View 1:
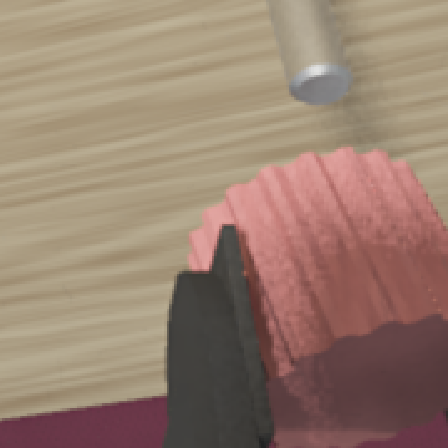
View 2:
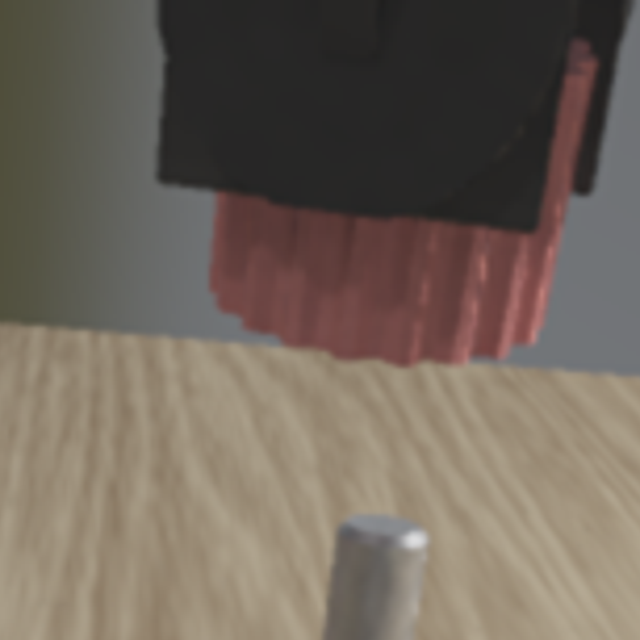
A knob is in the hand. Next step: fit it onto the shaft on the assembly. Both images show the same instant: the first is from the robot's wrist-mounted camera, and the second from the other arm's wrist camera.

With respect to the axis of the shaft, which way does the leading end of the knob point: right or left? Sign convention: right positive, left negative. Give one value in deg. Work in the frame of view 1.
-10
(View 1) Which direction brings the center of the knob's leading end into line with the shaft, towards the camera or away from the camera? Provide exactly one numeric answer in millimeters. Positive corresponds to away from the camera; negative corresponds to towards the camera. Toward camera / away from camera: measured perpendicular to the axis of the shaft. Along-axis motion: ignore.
-2
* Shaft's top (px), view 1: (322, 89)
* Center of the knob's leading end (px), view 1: (303, 224)
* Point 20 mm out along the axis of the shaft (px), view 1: (374, 273)
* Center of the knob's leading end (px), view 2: (375, 302)
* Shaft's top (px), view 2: (383, 524)
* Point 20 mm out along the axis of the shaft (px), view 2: (430, 201)
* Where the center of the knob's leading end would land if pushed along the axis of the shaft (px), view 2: (348, 502)
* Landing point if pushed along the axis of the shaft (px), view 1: (275, 111)
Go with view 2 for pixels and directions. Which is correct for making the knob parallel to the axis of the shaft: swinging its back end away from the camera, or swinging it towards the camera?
Away
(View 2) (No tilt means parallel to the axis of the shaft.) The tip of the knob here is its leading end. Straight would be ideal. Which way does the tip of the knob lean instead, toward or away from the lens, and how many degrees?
Away from the lens, 10°
